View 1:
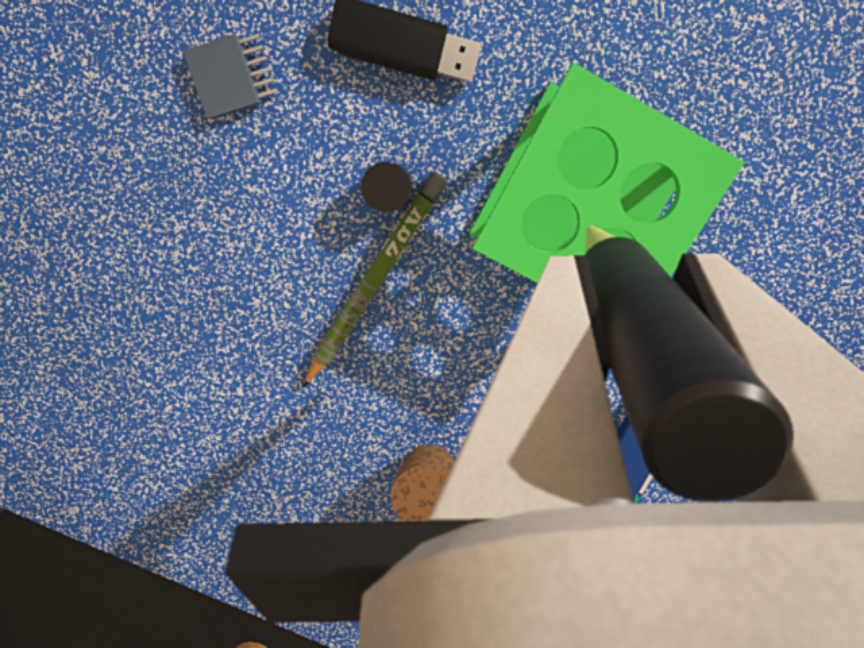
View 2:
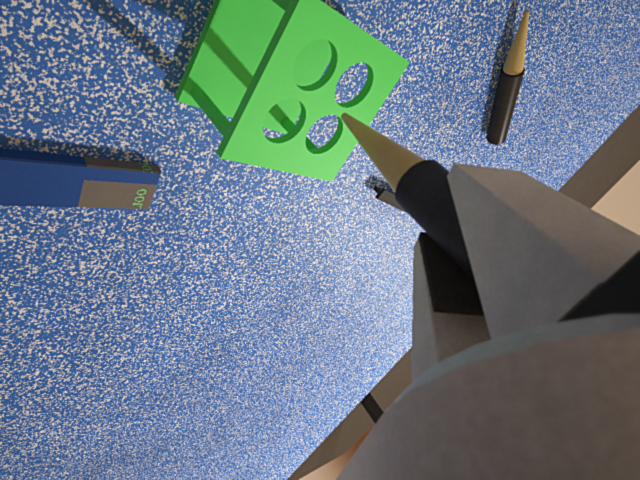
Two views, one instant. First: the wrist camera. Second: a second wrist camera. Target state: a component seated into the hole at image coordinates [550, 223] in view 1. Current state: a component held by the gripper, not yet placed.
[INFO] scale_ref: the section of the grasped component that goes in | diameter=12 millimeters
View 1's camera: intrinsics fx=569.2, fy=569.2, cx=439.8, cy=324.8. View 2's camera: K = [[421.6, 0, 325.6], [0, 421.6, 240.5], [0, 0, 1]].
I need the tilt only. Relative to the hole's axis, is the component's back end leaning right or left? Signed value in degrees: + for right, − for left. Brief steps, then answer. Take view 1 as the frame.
Tip at (590, 230)
50 mm back along its center line: (626, 290)
If it were straight, that would be at (656, 260)
The difference has a component of 26.3 px left
At about 5.71 px/mm, that's 26.3 / 5.71 = 4.6 mm
Its back end leans asin(4.6 / 50) = 5° that way, so its tip points right
Answer: -5
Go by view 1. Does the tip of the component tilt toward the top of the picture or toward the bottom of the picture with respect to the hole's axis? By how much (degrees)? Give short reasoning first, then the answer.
Tip at (590, 230)
50 mm back along its center line: (626, 290)
If it were straight, that would be at (656, 260)
The difference has a component of 31.1 px toward the bottom of the picture
At about 5.61 px/mm, that's 31.1 / 5.61 = 5.5 mm
Its back end leans asin(5.5 / 50) = 6° that way, so its tip points toward the top of the picture
Answer: 6° up
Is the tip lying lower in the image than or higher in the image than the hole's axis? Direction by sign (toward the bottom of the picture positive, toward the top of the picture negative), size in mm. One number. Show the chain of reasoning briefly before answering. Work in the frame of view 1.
Tip at (590, 230), hole at (550, 223)
Gap along the axis ≈ 18.1 mm
Pushed straight in, it lands at (576, 223)
Its miss has a component of 0.6 px toward the top of the picture
Scale that way ≈ 3.49 px/mm
Offset = 0.6 / 3.49 = 0.2 mm
Answer: -0.2
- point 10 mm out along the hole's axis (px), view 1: (556, 227)
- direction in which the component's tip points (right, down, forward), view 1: [0.12, -0.37, 0.92]
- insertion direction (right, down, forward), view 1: [0.02, -0.27, 0.96]
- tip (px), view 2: (344, 116)
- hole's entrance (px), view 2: (315, 66)
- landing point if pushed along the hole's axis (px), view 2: (313, 87)
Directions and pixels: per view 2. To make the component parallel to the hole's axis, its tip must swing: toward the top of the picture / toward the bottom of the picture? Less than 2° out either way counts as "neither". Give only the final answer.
neither
